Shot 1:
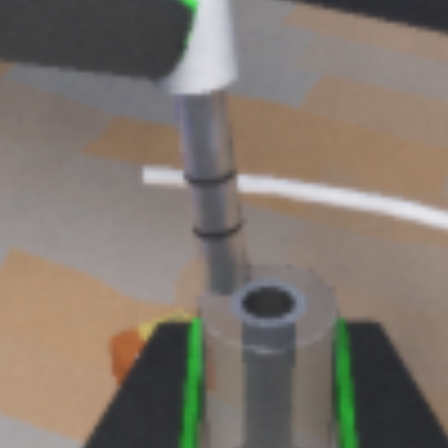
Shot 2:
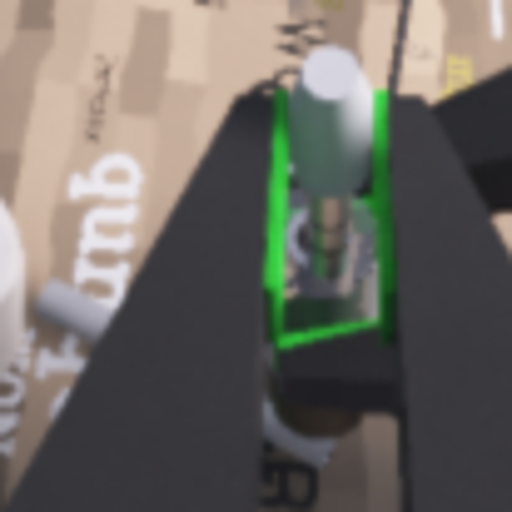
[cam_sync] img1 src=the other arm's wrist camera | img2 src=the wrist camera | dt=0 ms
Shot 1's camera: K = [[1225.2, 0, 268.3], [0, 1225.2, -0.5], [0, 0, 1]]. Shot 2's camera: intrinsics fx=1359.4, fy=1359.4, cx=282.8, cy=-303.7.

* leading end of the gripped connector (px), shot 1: (226,285)
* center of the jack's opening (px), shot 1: (268,302)
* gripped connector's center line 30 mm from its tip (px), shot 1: (196,74)
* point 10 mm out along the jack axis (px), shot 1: (268,237)
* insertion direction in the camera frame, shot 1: [0.00, 0.92, 0.39]
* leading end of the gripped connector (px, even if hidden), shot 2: (328,260)
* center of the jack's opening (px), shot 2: (319,237)
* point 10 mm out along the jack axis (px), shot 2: (318,199)
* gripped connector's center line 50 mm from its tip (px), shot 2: (330,79)
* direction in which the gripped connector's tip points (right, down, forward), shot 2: [0.02, 0.71, 0.70]
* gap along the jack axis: 3 mm
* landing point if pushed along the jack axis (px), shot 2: (328,270)
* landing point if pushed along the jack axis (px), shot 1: (226,304)
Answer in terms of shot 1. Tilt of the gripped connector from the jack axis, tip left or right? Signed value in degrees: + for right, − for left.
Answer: 6
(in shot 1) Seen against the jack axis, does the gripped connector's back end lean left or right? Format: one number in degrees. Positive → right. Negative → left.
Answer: -6
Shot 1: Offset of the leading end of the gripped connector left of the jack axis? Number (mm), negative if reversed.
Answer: 5
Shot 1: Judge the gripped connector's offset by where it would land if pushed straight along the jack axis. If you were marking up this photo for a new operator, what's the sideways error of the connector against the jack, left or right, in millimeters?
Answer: Left, 5 mm
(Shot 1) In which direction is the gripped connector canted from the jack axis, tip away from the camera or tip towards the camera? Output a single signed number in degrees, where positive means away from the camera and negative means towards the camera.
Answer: -1
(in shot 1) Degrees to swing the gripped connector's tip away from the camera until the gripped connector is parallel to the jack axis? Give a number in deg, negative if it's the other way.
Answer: 1
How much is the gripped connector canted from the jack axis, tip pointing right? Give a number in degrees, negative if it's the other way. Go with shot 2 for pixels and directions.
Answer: 0
